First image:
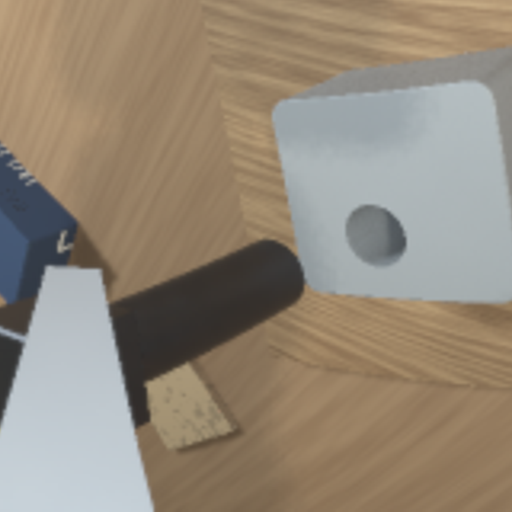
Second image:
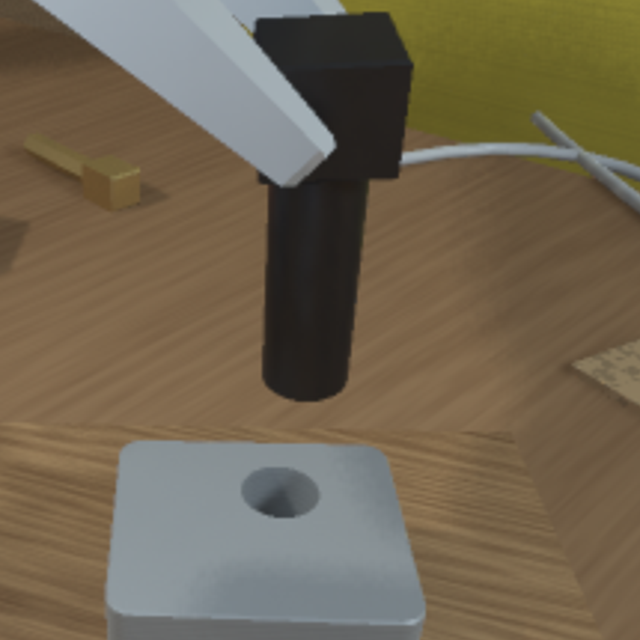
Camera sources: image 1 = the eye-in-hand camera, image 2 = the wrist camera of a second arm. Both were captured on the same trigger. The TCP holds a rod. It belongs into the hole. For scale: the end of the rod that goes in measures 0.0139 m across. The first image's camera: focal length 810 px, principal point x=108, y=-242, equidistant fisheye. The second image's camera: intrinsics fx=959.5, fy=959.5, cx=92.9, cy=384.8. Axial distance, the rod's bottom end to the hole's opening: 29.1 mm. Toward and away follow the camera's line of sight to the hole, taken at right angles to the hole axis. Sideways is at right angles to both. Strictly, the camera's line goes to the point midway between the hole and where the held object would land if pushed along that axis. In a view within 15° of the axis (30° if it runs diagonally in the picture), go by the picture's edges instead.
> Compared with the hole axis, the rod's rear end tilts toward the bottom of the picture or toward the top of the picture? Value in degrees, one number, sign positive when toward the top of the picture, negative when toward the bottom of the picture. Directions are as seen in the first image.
3
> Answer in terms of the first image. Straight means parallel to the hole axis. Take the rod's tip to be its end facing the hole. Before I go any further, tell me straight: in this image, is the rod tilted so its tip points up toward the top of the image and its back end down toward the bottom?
No
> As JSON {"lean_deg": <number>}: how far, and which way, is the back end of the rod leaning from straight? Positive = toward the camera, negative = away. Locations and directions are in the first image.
{"lean_deg": 4}
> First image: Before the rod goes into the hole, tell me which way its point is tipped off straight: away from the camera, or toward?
Away
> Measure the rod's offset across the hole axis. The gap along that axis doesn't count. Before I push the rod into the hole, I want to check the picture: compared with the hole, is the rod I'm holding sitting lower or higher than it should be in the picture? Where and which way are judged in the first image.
higher
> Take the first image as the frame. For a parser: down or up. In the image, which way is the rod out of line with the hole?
up
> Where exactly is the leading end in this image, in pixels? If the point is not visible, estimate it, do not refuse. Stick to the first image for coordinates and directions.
x=275, y=272
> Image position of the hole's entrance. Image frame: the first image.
x=375, y=236
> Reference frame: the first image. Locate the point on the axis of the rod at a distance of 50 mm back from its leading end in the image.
x=46, y=375
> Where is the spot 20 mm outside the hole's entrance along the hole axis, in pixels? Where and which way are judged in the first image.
x=317, y=278
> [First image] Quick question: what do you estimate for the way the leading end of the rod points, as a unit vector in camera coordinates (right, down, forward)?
[0.75, 0.13, 0.65]
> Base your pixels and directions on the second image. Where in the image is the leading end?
x=304, y=378
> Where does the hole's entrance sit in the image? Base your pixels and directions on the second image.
x=280, y=491
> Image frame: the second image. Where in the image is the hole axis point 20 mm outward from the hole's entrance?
x=288, y=404
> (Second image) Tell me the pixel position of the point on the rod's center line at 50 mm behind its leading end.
x=325, y=82
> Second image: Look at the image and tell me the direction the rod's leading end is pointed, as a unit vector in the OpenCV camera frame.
[0.08, 0.77, 0.63]
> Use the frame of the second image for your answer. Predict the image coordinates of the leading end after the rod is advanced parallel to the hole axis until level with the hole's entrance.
x=290, y=511
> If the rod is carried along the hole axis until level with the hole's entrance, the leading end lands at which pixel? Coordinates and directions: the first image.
x=364, y=213
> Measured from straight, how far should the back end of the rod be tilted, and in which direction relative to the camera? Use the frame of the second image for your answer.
5°, away from the camera
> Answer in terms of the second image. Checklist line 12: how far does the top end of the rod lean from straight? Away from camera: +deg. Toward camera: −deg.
-5°
